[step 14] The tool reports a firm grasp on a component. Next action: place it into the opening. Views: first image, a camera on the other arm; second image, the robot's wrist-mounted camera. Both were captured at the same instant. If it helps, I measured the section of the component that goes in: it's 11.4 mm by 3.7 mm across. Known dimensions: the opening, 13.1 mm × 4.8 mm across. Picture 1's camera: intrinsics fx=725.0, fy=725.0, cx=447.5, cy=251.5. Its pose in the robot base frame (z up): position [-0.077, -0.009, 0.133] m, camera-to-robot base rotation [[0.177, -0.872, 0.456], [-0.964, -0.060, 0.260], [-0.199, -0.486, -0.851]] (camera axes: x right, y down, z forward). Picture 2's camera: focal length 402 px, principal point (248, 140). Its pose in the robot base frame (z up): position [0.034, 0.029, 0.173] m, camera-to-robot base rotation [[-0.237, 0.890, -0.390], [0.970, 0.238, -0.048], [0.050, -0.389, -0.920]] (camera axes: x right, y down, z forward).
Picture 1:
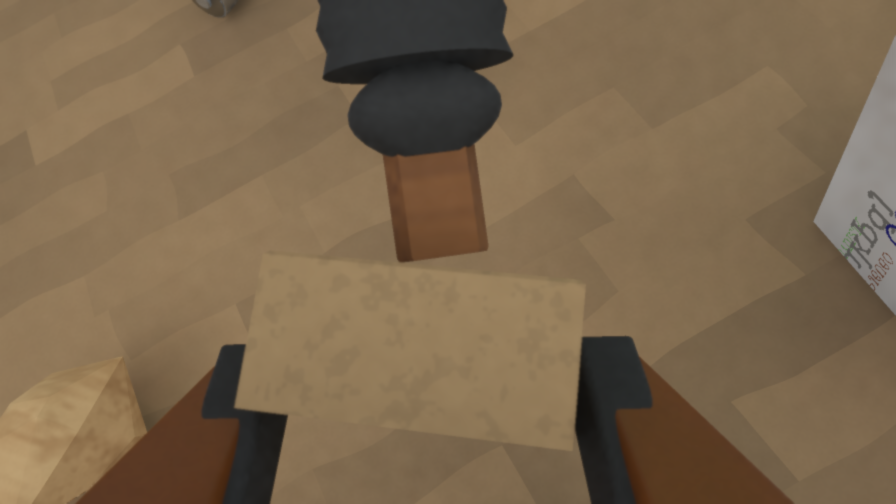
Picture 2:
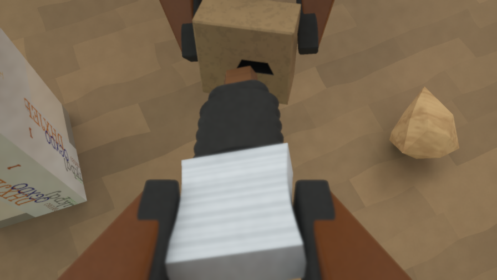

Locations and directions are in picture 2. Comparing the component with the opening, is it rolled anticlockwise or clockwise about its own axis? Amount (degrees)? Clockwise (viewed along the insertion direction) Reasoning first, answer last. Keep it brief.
Across its tip, its midline runs from (224, 75) to (254, 69)
Matched to the opening, that would run from (223, 72) to (255, 72)
So it's rolled about 12° anticlockwise
Final answer: Anticlockwise, 12 degrees
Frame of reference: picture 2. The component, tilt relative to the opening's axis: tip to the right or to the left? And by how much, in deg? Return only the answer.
Left, 9 degrees
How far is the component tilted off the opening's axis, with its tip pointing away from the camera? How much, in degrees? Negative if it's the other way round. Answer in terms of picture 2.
18
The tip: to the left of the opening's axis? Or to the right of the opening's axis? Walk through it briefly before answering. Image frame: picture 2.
Tip at (239, 72), opening at (254, 67)
Gap along the axis ≈ 4.3 mm
Pushed straight in, it lands at (242, 64)
Its miss has a component of 12.4 px to the left
Scale that way ≈ 2.96 px/mm
Offset = 12.4 / 2.96 = 4.2 mm
Final answer: Left
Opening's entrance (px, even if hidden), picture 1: (406, 289)
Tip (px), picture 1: (445, 256)
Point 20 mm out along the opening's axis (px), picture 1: (427, 134)
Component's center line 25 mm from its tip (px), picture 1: (416, 50)
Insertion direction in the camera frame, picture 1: [-0.12, 0.97, -0.23]
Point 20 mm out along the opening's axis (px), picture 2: (241, 109)
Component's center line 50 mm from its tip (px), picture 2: (238, 171)
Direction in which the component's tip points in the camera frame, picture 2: [-0.01, -0.59, 0.81]
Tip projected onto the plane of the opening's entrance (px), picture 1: (440, 291)
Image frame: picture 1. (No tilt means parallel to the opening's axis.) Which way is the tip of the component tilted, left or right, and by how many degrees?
Right, 15 degrees
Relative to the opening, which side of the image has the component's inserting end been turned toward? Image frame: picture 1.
Right
